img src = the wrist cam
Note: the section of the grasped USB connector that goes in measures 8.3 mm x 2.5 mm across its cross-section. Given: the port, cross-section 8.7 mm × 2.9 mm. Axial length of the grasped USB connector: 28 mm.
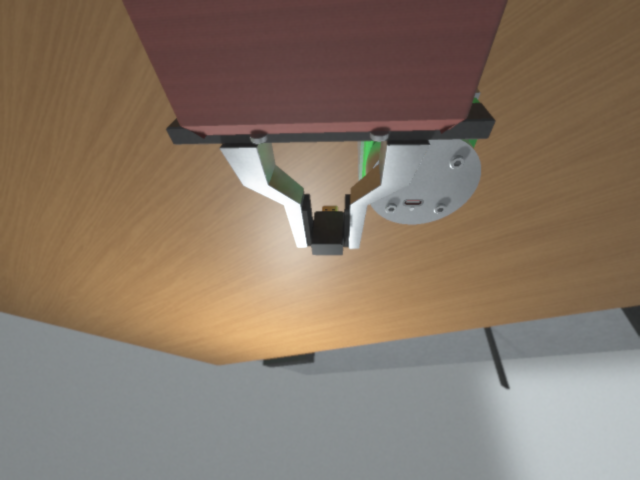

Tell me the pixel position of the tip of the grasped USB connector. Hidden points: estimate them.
(330, 207)

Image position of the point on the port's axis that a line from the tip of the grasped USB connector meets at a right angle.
(415, 212)

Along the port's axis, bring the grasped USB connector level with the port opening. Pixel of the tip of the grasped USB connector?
(331, 197)

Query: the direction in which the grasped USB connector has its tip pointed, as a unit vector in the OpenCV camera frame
[0.08, -0.75, 0.66]

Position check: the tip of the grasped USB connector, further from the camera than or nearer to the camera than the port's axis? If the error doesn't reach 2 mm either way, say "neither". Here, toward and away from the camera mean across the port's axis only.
nearer

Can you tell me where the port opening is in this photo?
(413, 202)

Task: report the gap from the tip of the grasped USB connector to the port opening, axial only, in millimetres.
7.8 mm
